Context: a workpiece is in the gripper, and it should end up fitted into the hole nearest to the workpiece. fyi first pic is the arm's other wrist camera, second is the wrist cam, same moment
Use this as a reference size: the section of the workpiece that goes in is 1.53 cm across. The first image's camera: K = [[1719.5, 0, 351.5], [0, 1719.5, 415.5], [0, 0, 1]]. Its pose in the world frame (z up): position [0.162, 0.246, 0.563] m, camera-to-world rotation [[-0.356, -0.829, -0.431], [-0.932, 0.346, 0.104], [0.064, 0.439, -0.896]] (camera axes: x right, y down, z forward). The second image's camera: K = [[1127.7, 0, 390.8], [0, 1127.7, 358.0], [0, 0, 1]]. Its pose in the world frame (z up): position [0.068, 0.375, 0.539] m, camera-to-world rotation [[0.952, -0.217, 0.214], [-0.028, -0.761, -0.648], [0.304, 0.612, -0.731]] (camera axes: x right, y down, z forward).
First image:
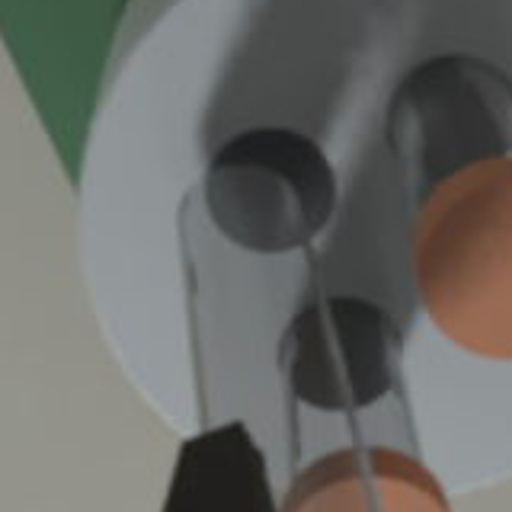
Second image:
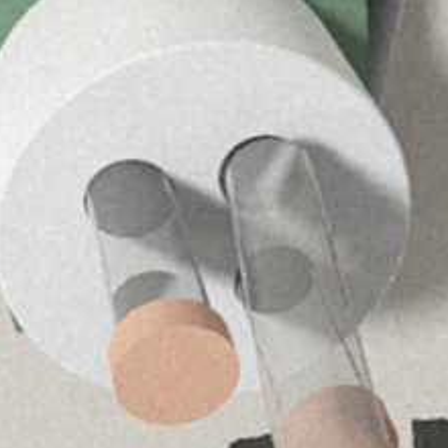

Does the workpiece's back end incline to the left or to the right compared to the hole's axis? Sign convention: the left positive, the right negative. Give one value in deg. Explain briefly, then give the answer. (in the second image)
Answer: Tip at (269,173)
50 mm back along its center line: (311,361)
If it were straight, that would be at (348,345)
The difference has a component of 40.4 px to the left
At about 7.01 px/mm, that's 40.4 / 7.01 = 5.8 mm
Its back end leans asin(5.8 / 50) = 7° that way, so its tip points to the right
Answer: +7

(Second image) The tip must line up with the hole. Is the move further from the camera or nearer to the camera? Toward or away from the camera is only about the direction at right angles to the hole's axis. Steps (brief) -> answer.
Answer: The second image: tip at (269,173), hole at (262,175)
The first image: tip at (239,220), hole at (270,191)
Let g be the gap along the axis, d the offset away from the second image's camera, and s the offset to the right in the second image
s ≈ 1.3 mm
In the second image it looks 0.3 mm out along the axis: 0.53 g + 0.85 d = 0.3
In the first image it looks 3.2 mm out along the axis: 0.32 g - 0.53 d - 0.79 s = 3.2
Solving: g = 6.8 mm, d = -3.9 mm
Answer: further

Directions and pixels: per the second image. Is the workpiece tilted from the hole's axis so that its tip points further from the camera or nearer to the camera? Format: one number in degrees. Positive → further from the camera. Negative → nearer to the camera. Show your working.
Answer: Tip at (269,173)
50 mm back along its center line: (311,361)
If it were straight, that would be at (348,345)
The difference has a component of 0.8 px further from the camera
At about 5.24 px/mm, that's 0.8 / 5.24 = 0.2 mm
Its back end leans asin(0.2 / 50) = 0° that way
Answer: 0

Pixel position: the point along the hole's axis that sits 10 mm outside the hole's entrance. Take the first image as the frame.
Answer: (272,218)

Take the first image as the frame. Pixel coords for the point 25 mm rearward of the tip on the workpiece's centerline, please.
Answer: (257,318)

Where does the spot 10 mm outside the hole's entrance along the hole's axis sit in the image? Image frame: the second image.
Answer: (274,203)

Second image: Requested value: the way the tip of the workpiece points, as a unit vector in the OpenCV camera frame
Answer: [-0.20, -0.66, 0.73]

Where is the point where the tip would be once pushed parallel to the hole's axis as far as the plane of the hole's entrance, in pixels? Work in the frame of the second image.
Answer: (261,155)

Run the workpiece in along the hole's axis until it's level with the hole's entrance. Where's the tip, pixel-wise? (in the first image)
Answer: (239,201)
